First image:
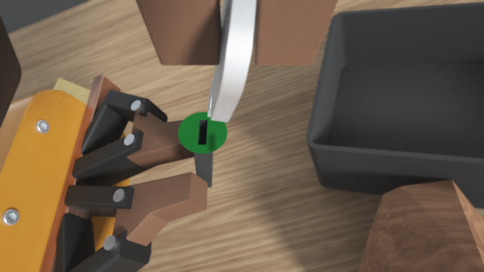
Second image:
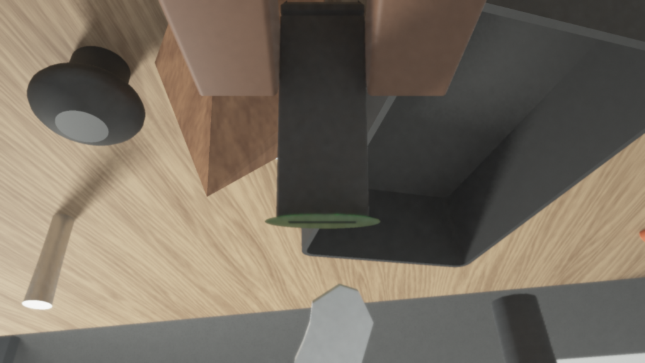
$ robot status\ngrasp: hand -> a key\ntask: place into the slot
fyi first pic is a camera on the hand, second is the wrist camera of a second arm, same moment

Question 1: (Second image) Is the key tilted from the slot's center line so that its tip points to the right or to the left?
right

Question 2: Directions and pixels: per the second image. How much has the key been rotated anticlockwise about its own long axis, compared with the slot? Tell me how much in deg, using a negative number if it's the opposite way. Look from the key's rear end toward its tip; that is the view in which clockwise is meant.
-3

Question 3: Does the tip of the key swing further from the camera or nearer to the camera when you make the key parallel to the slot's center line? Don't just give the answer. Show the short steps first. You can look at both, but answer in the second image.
If it were straight, the key would be seen about 91° from end-on
It's seen about 96° from end-on
Its rear end leans 96 - 91 = 5° further from the camera, so its tip points nearer to the camera
Final answer: further

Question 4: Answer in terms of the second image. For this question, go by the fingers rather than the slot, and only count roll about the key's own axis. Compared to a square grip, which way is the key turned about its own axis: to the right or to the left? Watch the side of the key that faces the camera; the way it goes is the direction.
right

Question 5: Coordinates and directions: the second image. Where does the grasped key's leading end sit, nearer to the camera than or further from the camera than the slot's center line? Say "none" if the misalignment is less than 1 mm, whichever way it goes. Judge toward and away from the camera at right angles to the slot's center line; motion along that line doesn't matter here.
further

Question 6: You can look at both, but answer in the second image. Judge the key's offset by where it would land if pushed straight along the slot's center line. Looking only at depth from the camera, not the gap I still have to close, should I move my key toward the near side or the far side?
Toward the near side.
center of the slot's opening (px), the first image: [202, 132]
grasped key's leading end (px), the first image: [211, 107]
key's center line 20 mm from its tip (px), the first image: [219, 78]
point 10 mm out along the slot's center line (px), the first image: [201, 111]
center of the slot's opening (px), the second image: [322, 222]
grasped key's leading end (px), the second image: [348, 287]
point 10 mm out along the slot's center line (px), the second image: [322, 307]
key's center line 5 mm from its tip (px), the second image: [336, 327]
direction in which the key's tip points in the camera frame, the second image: [0.30, -0.95, 0.09]
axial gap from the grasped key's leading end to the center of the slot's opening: 7.8 mm
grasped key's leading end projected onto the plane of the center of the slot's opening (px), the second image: [348, 224]
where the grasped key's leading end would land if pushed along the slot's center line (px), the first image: [211, 122]

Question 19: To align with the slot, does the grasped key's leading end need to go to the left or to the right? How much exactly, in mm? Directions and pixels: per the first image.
2.7 mm left

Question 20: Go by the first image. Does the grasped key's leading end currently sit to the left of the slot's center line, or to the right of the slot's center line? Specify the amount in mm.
2.7 mm right
